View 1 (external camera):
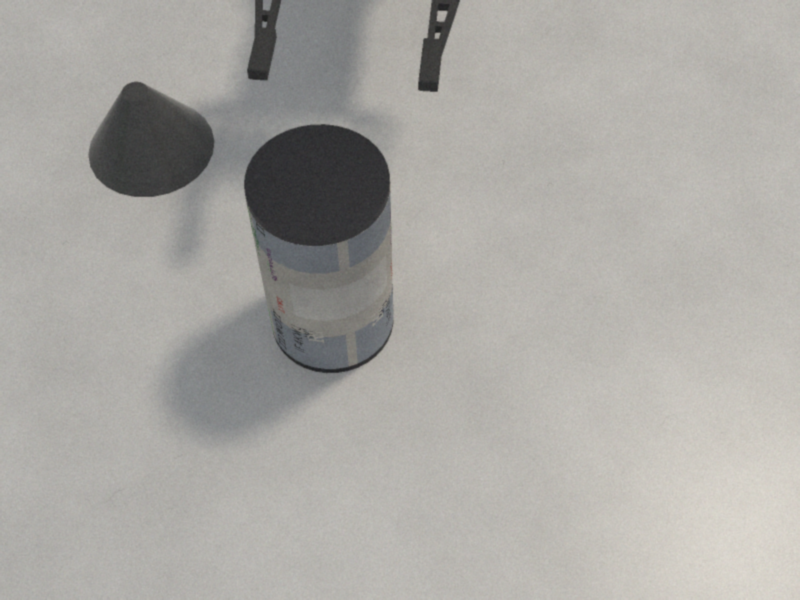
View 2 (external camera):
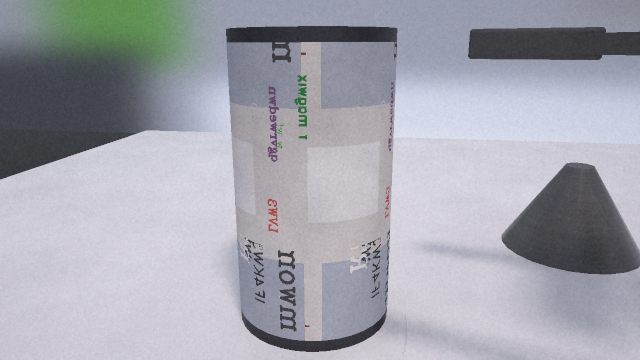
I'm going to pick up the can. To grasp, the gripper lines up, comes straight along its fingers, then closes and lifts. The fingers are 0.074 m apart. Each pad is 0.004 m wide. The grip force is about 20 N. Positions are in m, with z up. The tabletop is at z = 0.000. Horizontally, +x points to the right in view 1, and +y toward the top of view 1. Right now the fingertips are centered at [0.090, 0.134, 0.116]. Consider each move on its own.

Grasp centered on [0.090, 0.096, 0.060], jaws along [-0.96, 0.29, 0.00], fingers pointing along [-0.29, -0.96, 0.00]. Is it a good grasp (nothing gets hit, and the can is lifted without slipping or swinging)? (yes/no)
no

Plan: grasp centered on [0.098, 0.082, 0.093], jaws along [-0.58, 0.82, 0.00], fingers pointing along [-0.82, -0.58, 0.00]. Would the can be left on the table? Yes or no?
Yes

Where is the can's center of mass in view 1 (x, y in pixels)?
[325, 256]
